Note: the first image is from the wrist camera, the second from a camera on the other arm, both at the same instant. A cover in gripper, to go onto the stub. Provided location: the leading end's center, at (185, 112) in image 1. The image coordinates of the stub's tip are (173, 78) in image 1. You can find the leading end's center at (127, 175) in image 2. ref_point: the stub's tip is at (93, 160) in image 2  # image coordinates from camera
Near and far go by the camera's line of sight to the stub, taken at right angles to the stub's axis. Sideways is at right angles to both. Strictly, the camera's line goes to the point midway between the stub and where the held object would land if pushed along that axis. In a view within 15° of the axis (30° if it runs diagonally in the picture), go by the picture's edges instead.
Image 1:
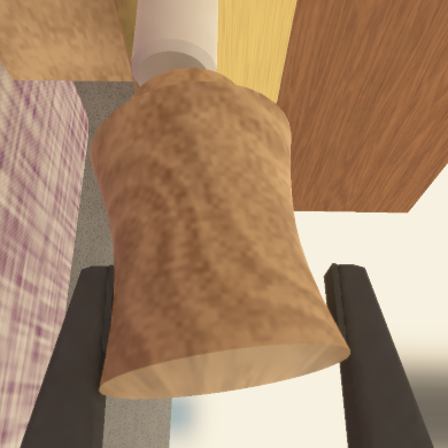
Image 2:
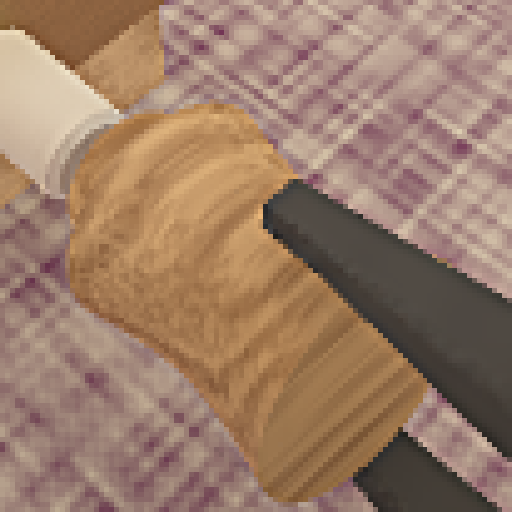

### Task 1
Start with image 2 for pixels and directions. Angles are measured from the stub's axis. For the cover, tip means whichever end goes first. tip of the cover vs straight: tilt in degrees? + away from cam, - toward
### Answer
+10.3°
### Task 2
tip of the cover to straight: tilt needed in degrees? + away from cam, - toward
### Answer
-10.3°
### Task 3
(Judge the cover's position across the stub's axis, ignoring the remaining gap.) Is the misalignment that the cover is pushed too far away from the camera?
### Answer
No
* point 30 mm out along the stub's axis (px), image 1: (166, 177)
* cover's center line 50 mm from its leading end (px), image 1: (213, 294)
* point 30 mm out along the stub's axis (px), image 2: (193, 247)
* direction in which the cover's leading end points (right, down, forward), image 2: [-0.65, -0.42, 0.63]
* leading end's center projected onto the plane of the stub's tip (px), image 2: (95, 147)
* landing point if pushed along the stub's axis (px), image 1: (187, 80)
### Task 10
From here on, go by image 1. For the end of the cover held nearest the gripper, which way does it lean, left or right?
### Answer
right
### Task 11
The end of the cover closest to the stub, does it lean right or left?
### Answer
It leans left.
